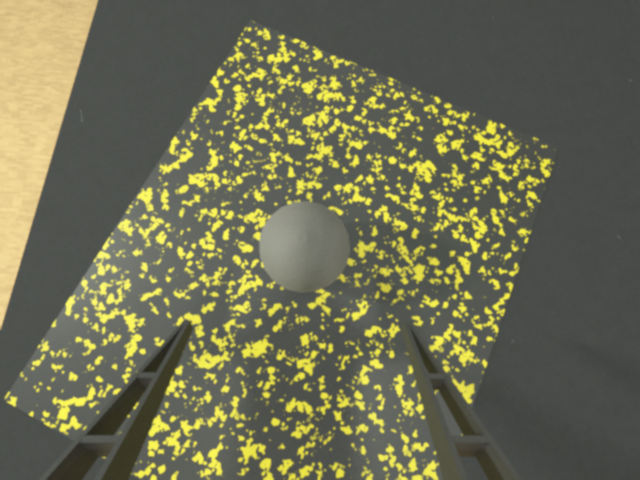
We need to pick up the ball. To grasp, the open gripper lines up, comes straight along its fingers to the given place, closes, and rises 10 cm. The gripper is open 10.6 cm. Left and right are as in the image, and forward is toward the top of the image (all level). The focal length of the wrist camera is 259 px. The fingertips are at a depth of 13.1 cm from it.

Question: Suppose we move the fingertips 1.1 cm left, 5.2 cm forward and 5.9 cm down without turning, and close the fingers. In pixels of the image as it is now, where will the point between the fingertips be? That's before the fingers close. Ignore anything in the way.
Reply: (290, 243)

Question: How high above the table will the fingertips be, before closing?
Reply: 1.0 cm

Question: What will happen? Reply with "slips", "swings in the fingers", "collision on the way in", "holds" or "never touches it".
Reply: holds
